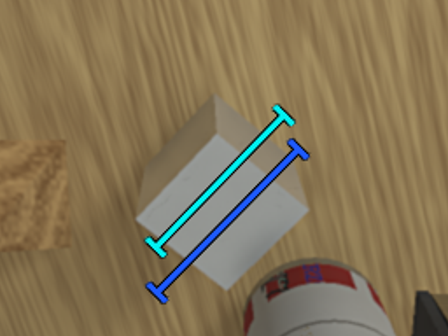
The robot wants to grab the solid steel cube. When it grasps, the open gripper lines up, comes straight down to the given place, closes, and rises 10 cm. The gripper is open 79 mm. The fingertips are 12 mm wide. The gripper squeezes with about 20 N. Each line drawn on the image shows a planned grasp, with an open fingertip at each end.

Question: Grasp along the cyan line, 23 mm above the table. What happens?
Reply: It's held firmly, and lifts cleanly.
